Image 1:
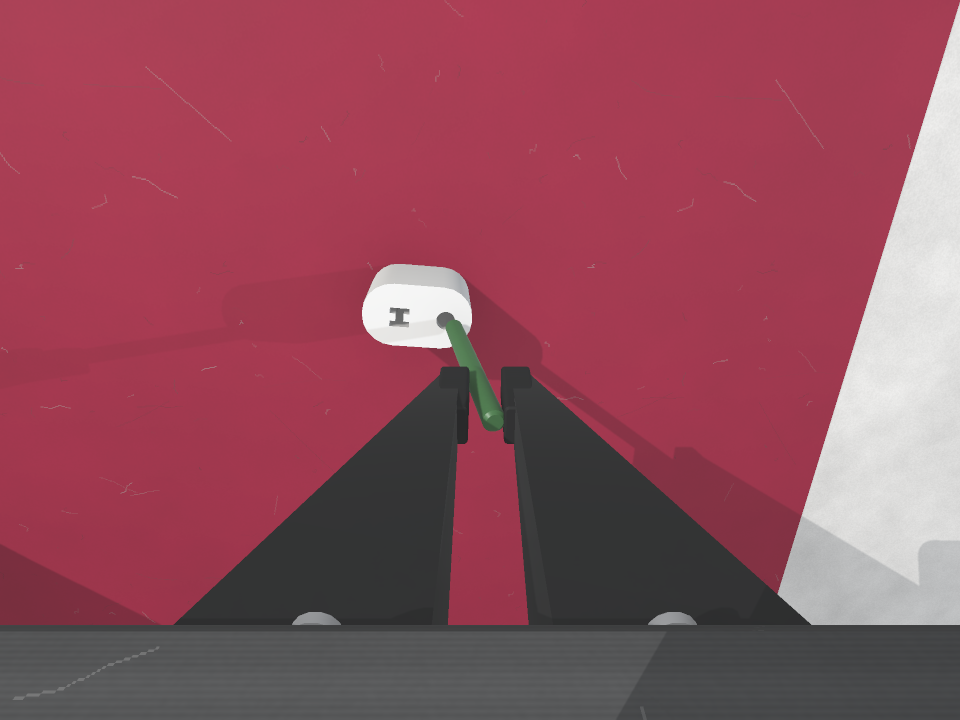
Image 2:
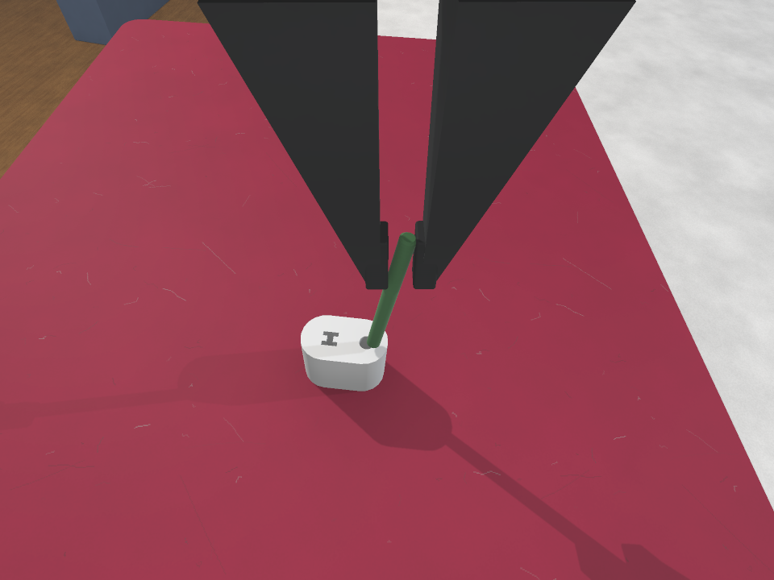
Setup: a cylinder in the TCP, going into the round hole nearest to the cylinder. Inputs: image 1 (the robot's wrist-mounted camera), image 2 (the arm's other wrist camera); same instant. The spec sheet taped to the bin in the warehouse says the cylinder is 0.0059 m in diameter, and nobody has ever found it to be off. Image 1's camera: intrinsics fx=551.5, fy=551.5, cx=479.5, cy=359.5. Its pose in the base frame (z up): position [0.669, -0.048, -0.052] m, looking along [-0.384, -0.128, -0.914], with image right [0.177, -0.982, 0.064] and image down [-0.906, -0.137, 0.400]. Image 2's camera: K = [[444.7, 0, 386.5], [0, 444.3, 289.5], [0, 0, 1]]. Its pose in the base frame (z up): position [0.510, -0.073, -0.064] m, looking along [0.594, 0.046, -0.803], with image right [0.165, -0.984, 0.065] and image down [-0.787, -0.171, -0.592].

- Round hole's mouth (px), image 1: (445, 320)
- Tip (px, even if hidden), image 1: (453, 326)
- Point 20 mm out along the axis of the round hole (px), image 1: (446, 342)
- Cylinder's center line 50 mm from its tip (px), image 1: (481, 390)
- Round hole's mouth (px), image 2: (366, 342)
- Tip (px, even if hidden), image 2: (373, 343)
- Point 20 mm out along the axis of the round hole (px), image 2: (368, 317)
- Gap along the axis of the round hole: 2 mm
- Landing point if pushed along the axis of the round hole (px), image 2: (372, 345)
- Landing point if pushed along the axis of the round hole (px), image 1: (453, 324)
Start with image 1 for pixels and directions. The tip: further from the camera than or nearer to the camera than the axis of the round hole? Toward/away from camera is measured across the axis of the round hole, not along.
Further
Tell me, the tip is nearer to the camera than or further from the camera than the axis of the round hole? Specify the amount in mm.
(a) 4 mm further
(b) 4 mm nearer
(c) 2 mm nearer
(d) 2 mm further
d
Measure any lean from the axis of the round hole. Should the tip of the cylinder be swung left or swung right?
It should be swung right.
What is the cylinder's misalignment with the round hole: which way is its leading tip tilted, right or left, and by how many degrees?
Left, 7.2 degrees
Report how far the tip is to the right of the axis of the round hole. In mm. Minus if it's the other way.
+3
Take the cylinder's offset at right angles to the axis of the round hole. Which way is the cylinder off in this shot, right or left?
It's off to the right.
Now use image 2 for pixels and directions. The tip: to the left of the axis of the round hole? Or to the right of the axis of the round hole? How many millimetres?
Right, 3 mm
